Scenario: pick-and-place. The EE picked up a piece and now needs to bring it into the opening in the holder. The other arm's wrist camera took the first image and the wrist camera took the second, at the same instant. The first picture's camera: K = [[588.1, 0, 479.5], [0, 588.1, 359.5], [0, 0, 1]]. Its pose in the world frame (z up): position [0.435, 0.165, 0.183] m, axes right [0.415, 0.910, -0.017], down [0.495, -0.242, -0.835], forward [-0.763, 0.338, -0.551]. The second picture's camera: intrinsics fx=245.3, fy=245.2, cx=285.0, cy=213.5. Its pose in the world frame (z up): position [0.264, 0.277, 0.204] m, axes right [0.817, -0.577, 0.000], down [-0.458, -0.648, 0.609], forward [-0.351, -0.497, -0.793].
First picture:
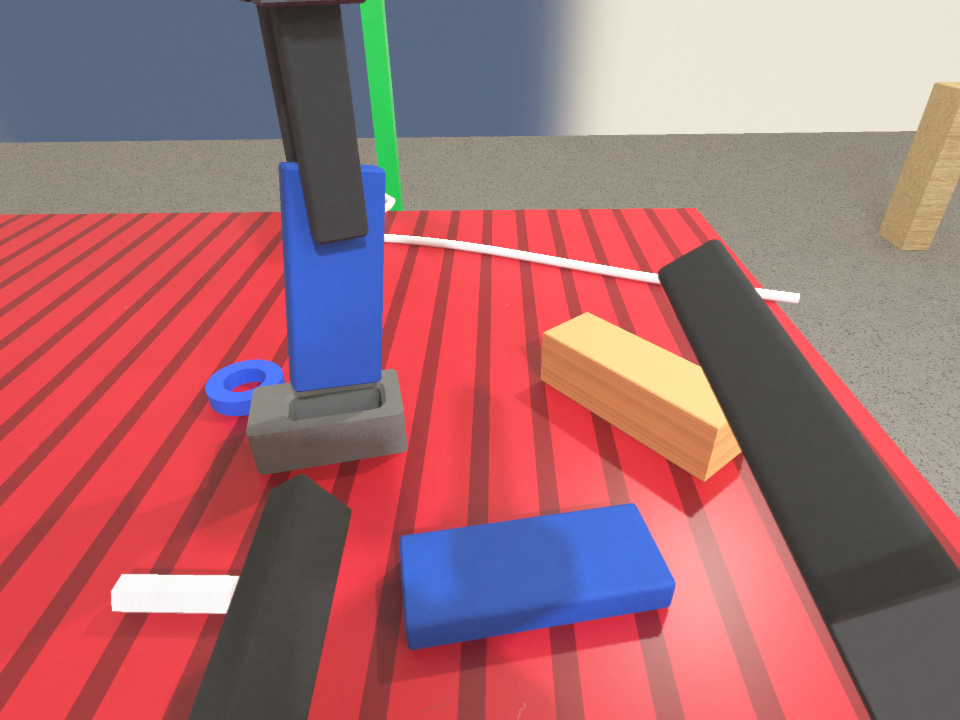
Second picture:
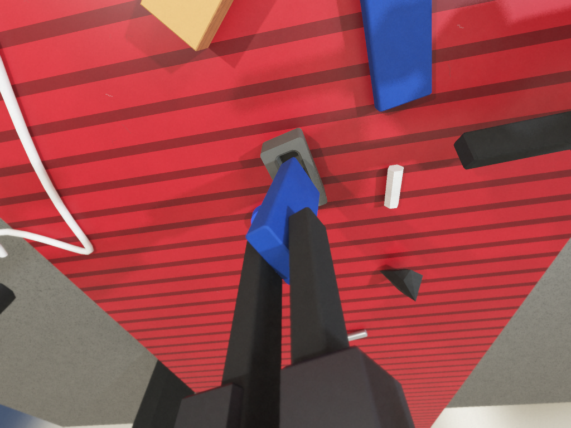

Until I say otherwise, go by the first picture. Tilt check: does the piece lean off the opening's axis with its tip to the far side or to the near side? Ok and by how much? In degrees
7 deg to the near side

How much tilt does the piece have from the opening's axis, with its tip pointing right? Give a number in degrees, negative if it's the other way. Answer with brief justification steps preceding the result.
Tip at [336, 380]
50 mm back along its center line: [334, 268]
If it were straight, that would be at [316, 275]
The difference has a component of 19.1 px right
At about 2.61 px/mm, that's 19.1 / 2.61 = 7.3 mm
Its tail end leans asin(7.3 / 50) = 8° that way, so its tip points left
Final answer: -8

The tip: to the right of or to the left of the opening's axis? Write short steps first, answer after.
Tip at [336, 380], opening at [334, 400]
Gap along the axis ≈ 13.8 mm
Pushed straight in, it lands at [340, 405]
Its miss has a component of 4.6 px right
Scale that way ≈ 2.29 px/mm
Offset = 4.6 / 2.29 = 2.0 mm
Final answer: Right

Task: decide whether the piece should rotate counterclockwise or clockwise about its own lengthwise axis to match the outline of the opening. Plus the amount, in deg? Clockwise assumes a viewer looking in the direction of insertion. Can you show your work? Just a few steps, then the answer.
Across its tip, its midline runs from [293, 385] to [376, 375]
Matched to the opening, that would run from [292, 381] to [377, 379]
So it's rolled about 13° counterclockwise
Final answer: 13 deg clockwise

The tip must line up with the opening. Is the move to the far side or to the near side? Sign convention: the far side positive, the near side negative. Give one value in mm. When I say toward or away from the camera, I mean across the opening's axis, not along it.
+5.1

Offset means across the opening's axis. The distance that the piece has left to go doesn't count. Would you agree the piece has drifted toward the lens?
Yes

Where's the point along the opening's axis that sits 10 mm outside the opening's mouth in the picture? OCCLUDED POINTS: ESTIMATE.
[331, 382]

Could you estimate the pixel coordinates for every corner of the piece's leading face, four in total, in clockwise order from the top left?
[290, 379], [372, 369], [380, 381], [296, 392]

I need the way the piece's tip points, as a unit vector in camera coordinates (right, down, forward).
[-0.09, 0.91, 0.41]

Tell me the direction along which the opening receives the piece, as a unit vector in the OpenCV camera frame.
[0.02, 0.83, 0.55]

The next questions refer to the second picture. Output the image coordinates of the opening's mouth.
[295, 176]

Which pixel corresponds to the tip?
[300, 179]

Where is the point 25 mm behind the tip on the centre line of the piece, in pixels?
[296, 195]

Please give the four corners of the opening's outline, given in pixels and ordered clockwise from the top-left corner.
[275, 159], [296, 150], [313, 191], [294, 198]

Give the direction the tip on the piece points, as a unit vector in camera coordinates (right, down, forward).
[0.17, -0.54, 0.83]

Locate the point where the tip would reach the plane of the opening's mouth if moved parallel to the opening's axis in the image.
[299, 171]

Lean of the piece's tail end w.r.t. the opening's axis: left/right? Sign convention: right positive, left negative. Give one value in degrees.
-9

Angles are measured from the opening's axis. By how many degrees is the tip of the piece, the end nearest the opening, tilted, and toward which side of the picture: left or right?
9° to the right

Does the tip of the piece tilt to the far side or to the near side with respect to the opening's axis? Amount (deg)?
5 deg to the far side
